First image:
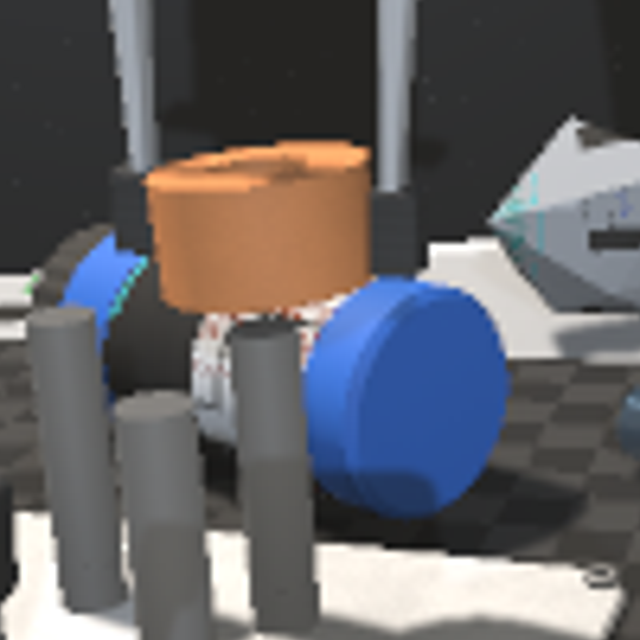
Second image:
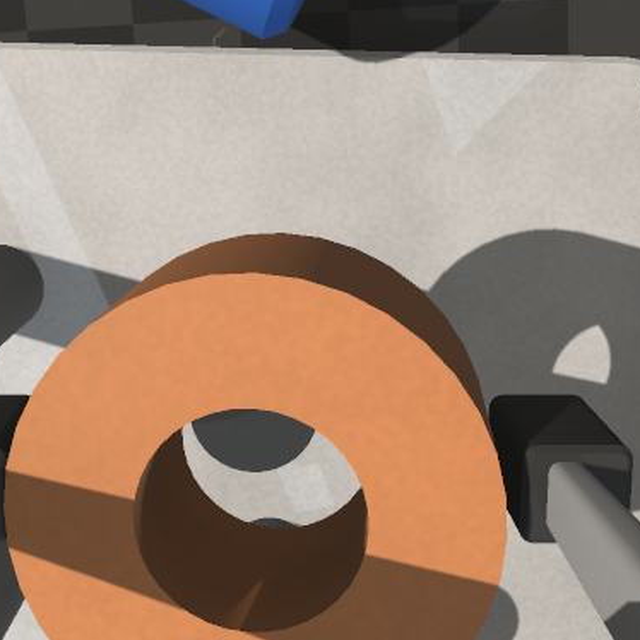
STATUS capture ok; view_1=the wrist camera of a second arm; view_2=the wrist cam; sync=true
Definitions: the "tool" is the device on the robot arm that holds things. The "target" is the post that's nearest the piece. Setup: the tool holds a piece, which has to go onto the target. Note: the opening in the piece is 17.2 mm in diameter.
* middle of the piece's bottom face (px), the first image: (273, 283)
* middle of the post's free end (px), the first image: (262, 327)
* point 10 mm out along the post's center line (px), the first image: (258, 271)
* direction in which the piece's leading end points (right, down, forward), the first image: [0.09, 0.95, 0.30]
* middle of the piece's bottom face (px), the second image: (277, 437)
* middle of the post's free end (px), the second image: (253, 410)
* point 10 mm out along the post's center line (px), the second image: (247, 443)
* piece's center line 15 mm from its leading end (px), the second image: (258, 496)
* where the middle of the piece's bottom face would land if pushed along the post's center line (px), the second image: (281, 411)
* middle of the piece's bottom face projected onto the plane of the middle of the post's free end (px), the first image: (276, 328)
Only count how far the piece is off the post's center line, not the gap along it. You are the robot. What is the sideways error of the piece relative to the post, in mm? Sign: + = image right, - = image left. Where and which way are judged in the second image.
+3 mm
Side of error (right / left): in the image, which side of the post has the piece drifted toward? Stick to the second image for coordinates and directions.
Right
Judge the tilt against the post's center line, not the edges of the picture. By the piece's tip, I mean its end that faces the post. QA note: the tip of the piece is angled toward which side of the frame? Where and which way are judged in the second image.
Right
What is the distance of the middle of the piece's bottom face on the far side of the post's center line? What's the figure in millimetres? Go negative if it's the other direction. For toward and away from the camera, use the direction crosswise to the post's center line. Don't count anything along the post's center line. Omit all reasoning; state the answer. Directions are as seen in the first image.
-1
